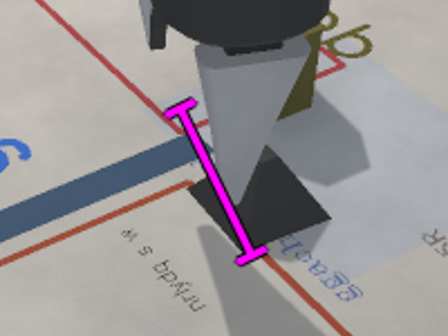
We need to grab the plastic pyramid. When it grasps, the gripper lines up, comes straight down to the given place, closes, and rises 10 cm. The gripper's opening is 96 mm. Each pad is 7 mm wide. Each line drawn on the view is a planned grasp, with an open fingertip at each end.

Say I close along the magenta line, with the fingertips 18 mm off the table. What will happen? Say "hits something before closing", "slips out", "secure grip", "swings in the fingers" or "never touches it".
never touches it
